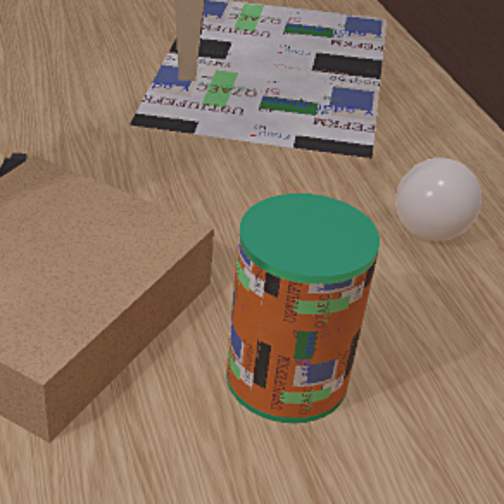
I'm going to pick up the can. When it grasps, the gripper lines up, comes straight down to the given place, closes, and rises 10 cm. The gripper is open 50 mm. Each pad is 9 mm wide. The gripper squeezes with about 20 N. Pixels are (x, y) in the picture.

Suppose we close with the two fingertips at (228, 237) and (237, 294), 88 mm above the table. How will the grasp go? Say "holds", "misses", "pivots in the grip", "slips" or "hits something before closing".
slips
